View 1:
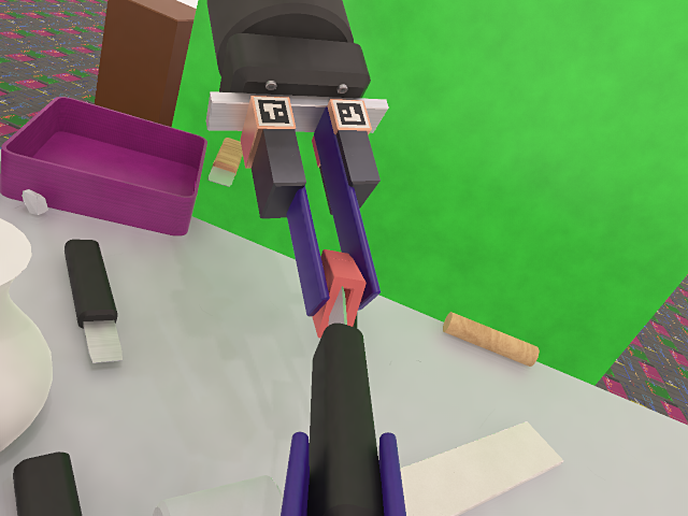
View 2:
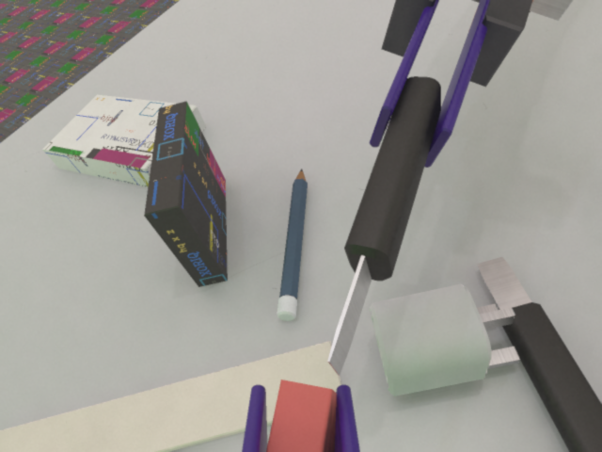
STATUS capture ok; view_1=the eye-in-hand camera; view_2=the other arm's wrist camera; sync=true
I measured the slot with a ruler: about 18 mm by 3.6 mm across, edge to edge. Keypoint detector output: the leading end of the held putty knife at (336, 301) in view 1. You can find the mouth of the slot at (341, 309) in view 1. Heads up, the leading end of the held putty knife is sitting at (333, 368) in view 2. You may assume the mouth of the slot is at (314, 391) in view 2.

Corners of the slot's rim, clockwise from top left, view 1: (343, 289), (351, 290), (339, 330), (331, 328)
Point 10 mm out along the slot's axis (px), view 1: (346, 322)
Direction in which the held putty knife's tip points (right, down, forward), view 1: [-0.03, -0.40, 0.91]
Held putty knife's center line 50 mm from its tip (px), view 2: (384, 212)
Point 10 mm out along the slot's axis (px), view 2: (321, 354)
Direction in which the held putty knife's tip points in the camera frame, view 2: [-0.35, 0.83, -0.43]
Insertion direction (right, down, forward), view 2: [-0.20, 0.89, -0.42]
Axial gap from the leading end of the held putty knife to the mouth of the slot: 5.9 mm
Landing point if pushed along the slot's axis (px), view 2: (330, 392)
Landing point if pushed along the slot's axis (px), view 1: (333, 294)
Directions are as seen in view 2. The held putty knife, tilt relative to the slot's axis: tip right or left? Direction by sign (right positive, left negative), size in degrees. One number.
-9.1
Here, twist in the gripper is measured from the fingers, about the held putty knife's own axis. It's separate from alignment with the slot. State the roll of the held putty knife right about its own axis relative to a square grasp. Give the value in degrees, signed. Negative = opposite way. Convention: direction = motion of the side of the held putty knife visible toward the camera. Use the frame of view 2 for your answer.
-20.2
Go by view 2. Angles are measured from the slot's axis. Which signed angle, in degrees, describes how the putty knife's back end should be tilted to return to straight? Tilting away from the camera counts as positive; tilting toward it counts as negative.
-1.7°
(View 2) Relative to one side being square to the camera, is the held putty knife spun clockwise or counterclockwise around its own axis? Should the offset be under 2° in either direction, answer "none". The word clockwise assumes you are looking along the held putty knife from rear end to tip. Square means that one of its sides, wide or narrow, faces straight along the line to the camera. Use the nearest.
Clockwise
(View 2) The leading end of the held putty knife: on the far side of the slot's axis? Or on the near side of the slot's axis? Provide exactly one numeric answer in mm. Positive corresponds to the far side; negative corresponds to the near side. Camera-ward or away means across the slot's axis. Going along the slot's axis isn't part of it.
-6.8
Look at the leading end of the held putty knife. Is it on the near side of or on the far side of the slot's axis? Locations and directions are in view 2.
Near side
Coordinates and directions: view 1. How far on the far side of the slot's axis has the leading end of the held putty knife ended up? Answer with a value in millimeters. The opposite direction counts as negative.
-7.9
